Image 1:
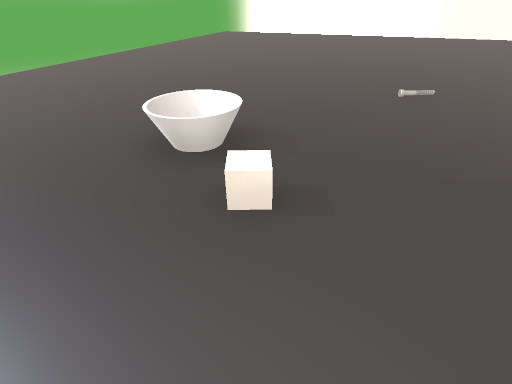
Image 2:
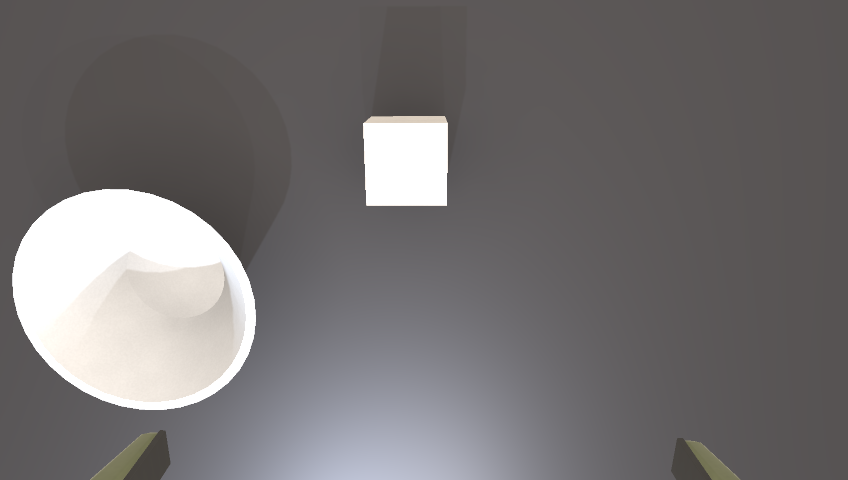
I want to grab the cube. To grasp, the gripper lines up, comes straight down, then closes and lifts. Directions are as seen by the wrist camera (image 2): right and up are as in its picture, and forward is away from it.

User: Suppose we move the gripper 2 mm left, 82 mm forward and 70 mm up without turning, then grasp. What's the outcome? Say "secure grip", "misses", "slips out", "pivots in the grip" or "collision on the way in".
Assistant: secure grip

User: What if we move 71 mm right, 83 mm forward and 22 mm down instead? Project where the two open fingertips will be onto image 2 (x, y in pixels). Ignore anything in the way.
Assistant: [484, 417] and [767, 421]
